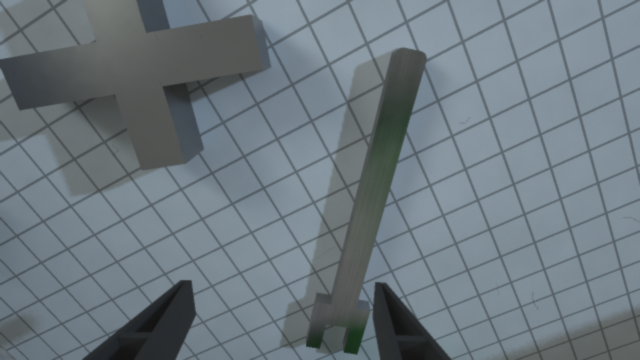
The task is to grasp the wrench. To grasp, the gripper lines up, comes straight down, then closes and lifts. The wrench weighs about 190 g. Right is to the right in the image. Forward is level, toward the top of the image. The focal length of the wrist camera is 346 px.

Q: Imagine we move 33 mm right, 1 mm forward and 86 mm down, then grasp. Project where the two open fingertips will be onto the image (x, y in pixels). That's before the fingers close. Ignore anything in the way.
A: (315, 186) and (414, 187)

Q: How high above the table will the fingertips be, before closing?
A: 4 mm

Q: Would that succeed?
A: Yes
